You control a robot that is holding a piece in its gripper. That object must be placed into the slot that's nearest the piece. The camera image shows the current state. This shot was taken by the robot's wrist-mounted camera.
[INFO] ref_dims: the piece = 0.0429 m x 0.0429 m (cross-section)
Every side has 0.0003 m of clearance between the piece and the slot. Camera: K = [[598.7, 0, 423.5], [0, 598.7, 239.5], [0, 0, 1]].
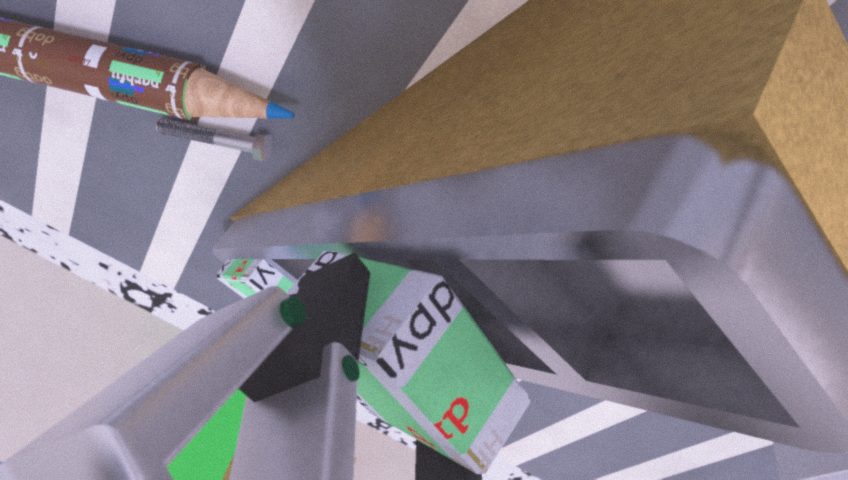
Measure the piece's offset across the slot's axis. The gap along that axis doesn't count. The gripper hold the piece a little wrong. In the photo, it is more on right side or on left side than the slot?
Left side

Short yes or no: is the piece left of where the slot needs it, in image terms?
Yes

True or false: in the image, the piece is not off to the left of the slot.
False

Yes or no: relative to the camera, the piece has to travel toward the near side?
No

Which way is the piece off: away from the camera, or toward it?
toward

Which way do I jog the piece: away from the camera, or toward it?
away

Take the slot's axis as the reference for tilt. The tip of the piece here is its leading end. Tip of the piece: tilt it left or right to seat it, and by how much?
Left by 5.7°

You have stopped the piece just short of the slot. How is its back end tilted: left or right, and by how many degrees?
Left, 5.7°

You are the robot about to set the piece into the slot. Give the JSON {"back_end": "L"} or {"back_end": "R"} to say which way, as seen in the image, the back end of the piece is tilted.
{"back_end": "L"}

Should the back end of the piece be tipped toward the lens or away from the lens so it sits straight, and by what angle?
Away from the lens, 2.7°

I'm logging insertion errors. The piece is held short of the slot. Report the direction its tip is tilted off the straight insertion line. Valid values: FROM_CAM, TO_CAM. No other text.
FROM_CAM

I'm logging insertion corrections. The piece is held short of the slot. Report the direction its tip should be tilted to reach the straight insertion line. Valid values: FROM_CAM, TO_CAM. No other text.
TO_CAM
